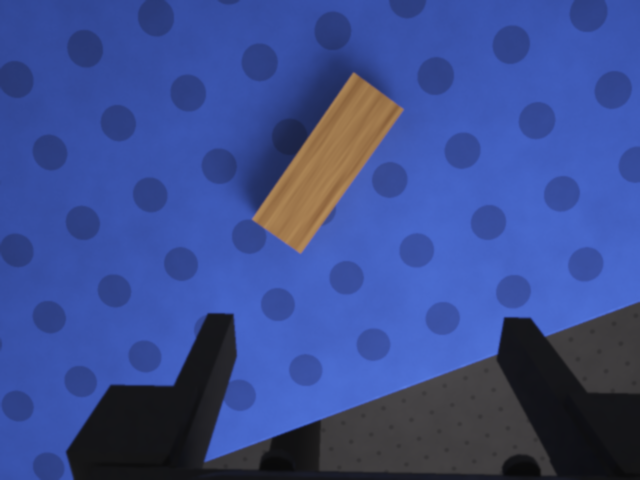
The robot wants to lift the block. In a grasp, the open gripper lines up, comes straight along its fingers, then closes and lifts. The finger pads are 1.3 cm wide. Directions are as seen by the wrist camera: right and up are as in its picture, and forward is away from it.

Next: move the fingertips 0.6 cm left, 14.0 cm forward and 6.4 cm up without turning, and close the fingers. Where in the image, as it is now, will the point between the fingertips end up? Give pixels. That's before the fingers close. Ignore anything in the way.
[331, 171]

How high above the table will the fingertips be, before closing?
2.1 cm

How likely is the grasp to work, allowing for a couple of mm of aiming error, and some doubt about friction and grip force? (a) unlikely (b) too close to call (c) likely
a
